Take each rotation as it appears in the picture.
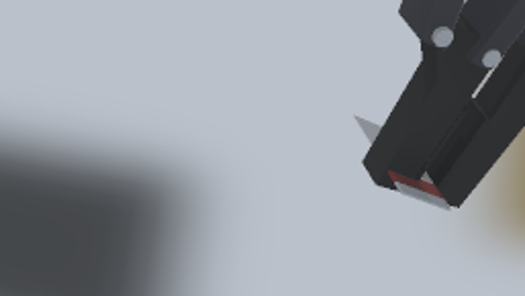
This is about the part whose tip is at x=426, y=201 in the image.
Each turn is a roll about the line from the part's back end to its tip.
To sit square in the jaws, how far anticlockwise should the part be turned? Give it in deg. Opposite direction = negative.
4
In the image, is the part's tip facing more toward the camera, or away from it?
toward
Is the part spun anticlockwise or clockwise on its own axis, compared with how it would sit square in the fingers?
clockwise
